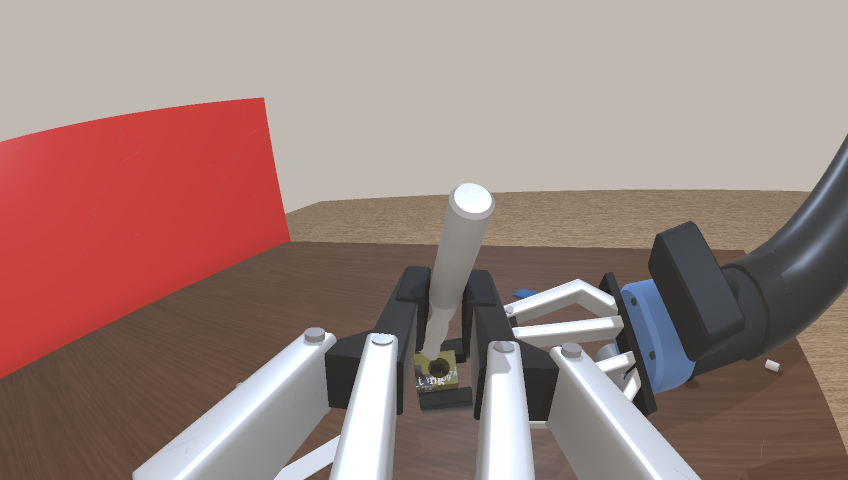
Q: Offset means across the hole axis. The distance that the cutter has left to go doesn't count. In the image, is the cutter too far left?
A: Yes
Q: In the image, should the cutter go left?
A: No
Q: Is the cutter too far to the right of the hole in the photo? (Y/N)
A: N
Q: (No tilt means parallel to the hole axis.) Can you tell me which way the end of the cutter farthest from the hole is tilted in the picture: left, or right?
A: Right
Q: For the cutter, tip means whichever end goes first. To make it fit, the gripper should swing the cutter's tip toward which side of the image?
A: Right
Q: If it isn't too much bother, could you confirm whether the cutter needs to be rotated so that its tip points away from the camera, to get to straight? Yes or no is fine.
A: No
